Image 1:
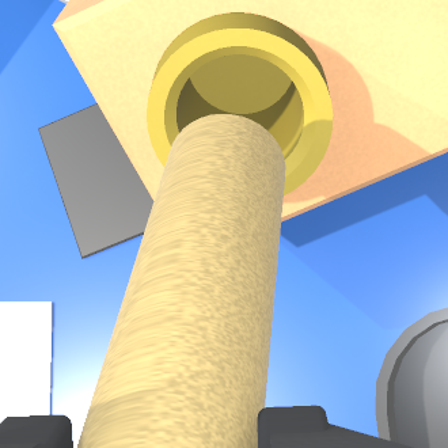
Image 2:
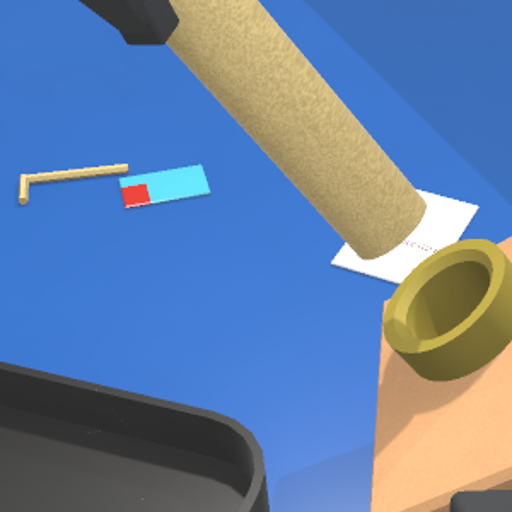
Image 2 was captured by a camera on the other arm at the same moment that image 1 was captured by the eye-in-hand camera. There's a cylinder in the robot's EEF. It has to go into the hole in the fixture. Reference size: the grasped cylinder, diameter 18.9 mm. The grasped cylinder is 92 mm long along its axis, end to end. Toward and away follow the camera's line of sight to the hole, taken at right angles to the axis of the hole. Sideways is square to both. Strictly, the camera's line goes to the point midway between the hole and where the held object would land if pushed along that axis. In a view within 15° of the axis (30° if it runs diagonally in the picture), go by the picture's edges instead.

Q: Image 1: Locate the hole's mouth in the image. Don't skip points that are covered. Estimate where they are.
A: (240, 121)
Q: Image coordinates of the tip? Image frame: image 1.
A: (227, 168)
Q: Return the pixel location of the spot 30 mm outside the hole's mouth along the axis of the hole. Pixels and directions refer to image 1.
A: (239, 188)
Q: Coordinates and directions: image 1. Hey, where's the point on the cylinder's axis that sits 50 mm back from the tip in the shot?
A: (188, 363)
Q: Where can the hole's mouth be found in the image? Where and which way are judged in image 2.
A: (442, 294)
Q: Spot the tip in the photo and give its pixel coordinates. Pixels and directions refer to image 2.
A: (391, 228)
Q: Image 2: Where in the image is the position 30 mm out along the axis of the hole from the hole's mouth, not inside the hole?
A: (363, 206)
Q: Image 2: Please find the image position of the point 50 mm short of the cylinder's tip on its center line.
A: (237, 51)
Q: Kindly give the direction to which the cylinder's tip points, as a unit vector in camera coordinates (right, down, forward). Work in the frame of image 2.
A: [0.61, 0.64, 0.47]
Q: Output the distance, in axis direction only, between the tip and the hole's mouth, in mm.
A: 20 mm
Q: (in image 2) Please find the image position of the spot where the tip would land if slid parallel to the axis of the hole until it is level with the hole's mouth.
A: (443, 287)
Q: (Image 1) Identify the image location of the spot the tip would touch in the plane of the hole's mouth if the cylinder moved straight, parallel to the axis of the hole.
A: (228, 124)
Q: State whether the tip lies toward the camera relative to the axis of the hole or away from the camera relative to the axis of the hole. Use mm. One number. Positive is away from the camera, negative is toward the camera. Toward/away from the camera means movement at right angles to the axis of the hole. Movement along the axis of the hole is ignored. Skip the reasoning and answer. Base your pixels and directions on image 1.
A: 1
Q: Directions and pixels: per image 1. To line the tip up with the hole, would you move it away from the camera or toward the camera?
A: toward
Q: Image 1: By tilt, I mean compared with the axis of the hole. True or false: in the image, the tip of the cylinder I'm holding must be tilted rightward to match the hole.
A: False
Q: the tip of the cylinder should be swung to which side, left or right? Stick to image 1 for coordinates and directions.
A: left
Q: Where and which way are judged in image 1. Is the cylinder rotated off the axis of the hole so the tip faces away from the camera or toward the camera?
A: toward
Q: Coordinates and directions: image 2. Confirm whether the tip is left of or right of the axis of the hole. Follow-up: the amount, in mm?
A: right, 1 mm
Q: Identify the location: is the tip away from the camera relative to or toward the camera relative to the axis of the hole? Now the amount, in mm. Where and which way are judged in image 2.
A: away, 2 mm
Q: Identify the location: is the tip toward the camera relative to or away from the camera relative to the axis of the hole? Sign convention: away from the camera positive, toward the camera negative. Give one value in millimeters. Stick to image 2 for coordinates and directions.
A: 2
